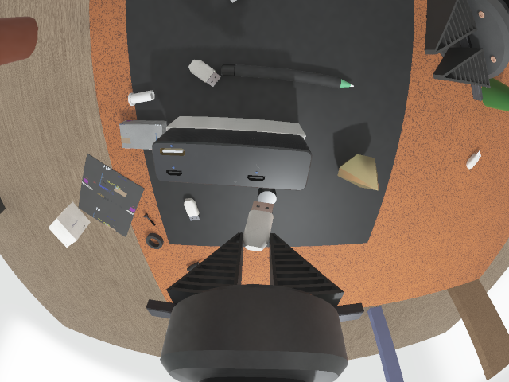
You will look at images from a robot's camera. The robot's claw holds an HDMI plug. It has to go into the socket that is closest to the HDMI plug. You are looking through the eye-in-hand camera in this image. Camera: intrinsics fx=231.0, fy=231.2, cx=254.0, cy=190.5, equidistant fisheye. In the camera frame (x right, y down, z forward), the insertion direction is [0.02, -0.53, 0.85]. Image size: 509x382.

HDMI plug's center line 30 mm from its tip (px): [255, 241]
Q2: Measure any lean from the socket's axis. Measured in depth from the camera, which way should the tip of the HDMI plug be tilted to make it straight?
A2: Away from the camera
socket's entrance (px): [256, 178]
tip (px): [263, 204]
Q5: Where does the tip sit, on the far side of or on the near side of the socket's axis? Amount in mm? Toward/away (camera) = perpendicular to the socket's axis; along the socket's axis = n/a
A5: near side, 1 mm
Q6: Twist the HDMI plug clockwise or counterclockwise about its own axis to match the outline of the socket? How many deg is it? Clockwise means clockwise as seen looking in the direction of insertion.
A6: clockwise, 4 deg
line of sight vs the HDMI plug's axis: 54 deg
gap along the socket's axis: 38 mm
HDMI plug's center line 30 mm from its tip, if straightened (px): [264, 233]
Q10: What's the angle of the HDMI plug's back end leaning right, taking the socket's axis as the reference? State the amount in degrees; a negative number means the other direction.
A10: -11
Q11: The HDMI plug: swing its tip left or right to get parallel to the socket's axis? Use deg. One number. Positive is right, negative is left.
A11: -11
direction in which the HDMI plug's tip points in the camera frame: [0.20, -0.76, 0.62]
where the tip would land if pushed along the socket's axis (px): [262, 177]
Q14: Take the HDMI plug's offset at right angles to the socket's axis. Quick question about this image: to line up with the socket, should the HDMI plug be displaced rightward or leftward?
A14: It should be displaced leftward.
